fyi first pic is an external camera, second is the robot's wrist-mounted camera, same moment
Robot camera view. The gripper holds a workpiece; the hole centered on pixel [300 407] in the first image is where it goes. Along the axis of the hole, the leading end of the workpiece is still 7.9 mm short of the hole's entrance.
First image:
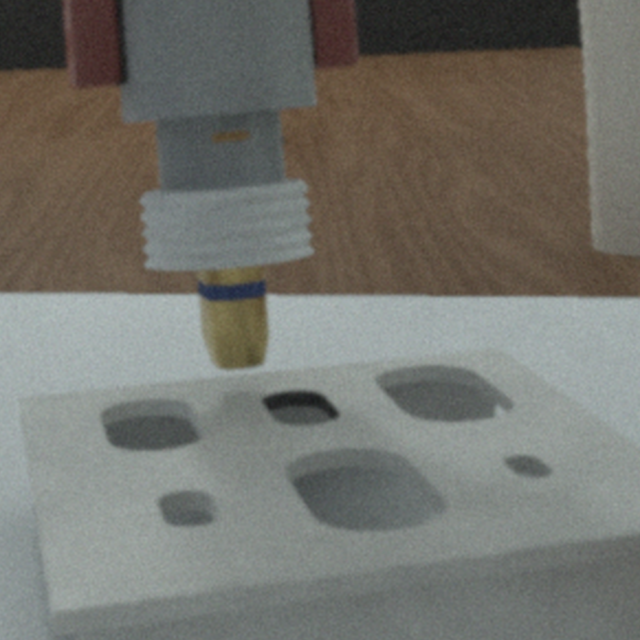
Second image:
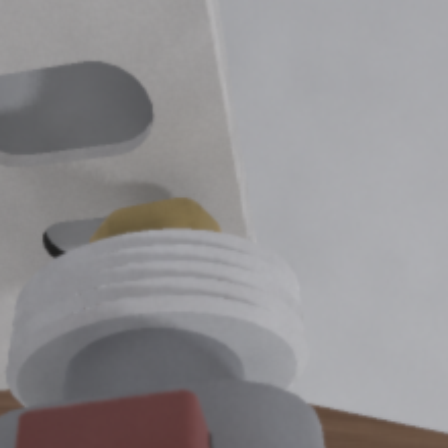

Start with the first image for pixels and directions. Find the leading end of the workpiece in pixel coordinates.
(237,362)
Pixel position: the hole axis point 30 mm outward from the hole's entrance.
(295,283)
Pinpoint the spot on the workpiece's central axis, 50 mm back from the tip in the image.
(221,161)
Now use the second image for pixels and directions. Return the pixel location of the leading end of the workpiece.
(154,222)
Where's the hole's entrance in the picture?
(102,242)
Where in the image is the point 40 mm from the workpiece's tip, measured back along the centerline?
(154,365)
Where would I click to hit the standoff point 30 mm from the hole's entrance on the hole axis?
(83,339)
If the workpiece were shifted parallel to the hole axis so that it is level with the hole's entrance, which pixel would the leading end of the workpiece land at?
(158,197)
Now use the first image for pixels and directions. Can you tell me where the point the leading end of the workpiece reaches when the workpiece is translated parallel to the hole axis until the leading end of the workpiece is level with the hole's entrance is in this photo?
(238,394)
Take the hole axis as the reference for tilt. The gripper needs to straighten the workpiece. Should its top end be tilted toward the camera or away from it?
toward
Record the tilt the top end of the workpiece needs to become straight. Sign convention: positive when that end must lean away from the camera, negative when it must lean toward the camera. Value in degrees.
-6°
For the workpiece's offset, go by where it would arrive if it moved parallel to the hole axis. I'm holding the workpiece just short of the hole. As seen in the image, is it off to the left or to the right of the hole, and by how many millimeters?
To the left, 15 mm
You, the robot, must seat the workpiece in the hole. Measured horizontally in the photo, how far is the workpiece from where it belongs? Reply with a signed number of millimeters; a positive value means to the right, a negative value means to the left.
-15 mm
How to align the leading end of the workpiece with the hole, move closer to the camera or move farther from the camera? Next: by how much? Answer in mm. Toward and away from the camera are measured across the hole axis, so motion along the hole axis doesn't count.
closer, 15 mm
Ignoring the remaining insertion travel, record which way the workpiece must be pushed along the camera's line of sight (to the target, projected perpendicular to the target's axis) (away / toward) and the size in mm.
Toward, 15 mm
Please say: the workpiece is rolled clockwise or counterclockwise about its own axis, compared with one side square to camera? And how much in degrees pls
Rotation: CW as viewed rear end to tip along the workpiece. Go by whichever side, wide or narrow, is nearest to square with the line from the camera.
counterclockwise, 9°
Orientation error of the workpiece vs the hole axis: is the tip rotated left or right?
right
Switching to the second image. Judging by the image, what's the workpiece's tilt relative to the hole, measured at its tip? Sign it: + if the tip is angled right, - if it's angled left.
-5°
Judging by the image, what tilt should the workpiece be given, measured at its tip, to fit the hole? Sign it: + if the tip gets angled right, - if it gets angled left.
5°
